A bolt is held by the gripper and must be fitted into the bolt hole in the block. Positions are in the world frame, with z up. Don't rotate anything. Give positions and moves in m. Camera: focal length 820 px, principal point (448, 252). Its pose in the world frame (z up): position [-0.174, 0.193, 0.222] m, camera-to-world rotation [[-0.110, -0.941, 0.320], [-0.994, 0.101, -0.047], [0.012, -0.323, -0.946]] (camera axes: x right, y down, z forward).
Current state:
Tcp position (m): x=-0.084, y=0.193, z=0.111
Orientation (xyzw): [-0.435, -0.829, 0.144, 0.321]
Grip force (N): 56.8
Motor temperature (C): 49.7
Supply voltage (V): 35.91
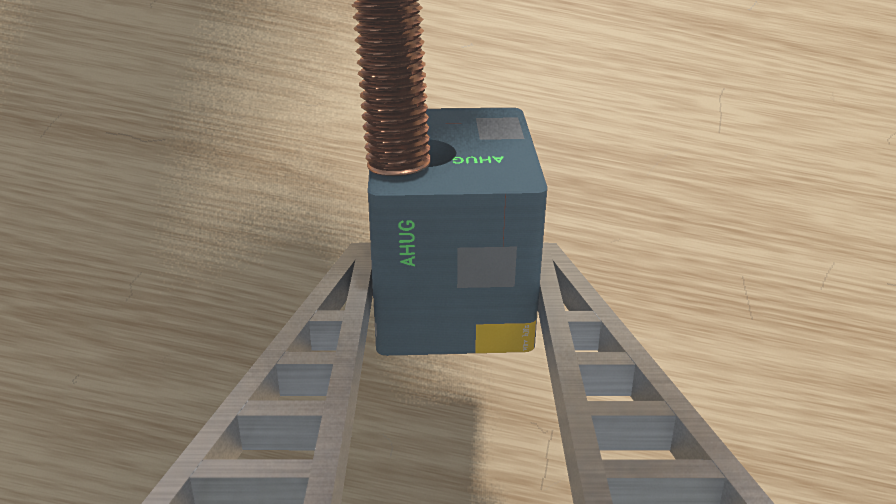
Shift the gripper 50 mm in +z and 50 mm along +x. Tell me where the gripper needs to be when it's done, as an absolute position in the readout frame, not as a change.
x=-0.034, y=0.193, z=0.161
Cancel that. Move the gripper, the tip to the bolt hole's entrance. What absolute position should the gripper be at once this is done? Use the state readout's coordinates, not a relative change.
x=-0.080, y=0.188, z=0.106
